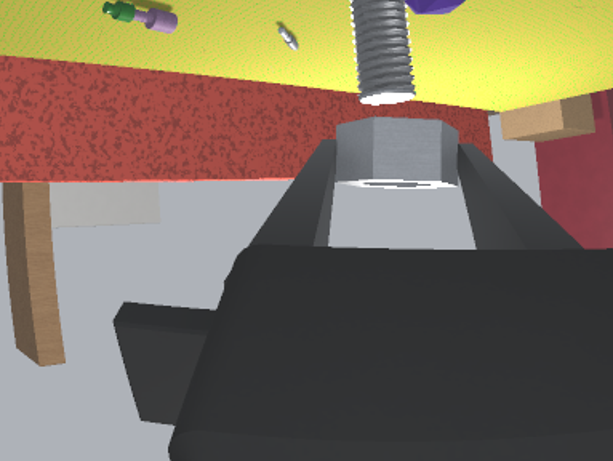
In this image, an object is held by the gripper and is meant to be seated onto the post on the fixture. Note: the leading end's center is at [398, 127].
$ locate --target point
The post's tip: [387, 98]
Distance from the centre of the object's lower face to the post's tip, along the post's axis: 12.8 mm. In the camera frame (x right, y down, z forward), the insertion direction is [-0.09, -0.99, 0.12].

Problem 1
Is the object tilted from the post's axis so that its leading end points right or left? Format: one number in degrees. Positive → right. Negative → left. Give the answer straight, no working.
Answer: 6.8
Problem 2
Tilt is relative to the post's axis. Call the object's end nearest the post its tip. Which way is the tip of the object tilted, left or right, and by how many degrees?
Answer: Right, 6.8 degrees
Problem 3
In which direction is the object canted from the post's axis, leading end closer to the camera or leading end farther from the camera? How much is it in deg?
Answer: farther, 1.4 degrees
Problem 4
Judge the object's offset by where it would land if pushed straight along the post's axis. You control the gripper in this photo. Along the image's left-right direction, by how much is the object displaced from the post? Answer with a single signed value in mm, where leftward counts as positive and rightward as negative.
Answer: -3 mm
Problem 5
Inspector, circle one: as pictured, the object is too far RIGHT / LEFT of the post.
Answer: Right
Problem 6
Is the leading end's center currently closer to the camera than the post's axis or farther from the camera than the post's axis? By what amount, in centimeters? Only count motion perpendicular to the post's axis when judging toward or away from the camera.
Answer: Unclear from this view: somewhere between 2.6 cm closer and 1.4 cm closer. I'd look again from closer, or from another side.
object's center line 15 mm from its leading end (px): [397, 177]
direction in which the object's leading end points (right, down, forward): [0.03, -0.99, 0.14]
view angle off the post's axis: 78.8 degrees
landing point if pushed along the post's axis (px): [394, 85]
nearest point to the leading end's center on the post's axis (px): [391, 136]
